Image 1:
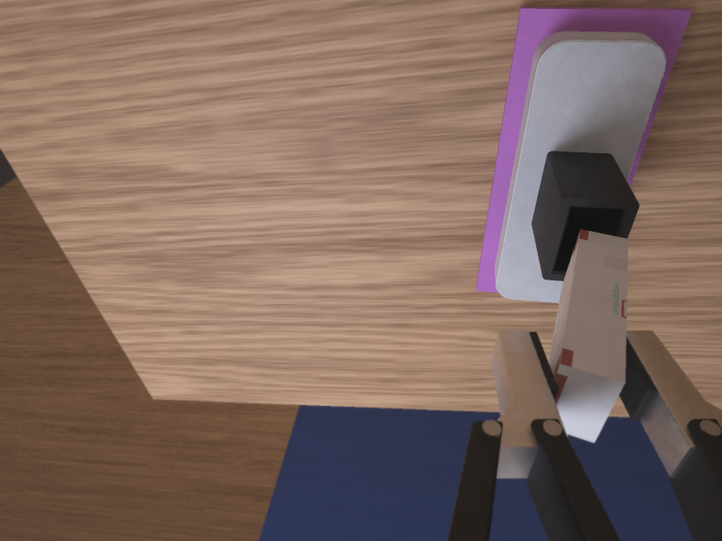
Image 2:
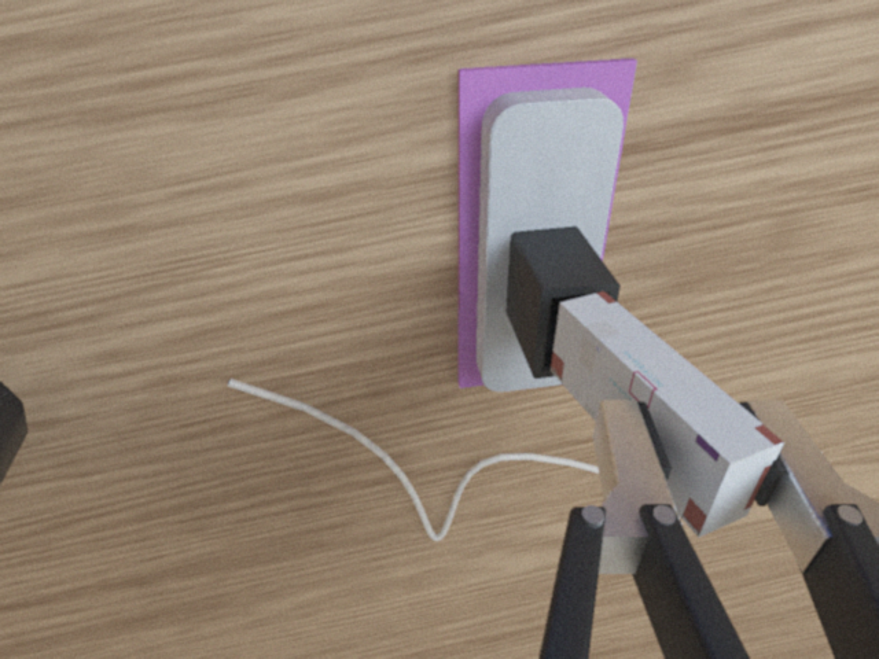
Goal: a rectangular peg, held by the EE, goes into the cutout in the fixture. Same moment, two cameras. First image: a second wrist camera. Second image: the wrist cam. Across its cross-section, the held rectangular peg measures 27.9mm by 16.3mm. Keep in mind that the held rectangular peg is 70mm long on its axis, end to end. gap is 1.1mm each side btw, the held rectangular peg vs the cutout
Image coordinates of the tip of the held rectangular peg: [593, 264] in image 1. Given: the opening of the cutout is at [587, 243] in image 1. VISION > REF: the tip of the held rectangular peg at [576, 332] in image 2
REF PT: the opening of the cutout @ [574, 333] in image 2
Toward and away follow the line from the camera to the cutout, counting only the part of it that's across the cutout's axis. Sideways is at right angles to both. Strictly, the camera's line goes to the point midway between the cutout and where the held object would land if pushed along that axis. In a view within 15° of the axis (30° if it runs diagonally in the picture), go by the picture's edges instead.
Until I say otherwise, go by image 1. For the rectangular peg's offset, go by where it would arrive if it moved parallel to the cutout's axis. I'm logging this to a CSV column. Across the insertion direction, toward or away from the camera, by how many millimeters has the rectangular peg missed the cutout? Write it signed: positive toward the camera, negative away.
-5.6
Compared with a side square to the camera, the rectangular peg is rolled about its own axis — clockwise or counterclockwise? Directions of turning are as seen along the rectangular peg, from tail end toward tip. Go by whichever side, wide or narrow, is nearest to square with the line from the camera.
clockwise
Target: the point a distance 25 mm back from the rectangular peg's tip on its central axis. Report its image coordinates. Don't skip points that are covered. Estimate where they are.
[588, 305]
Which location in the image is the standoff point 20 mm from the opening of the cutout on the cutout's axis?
[599, 275]
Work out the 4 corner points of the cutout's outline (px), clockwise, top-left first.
[572, 208], [625, 211], [602, 275], [554, 272]
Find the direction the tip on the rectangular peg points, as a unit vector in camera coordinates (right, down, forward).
[0.39, -0.58, 0.71]
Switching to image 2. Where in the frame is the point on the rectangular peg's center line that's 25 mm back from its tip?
[623, 378]
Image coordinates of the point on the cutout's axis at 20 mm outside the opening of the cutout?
[595, 371]
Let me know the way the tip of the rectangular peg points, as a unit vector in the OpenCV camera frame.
[-0.39, -0.55, 0.74]
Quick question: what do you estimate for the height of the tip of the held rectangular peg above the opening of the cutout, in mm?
6.0
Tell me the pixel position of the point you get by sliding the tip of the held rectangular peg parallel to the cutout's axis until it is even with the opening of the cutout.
[570, 321]
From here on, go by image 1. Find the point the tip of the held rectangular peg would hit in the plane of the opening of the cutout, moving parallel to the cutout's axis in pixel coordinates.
[589, 254]
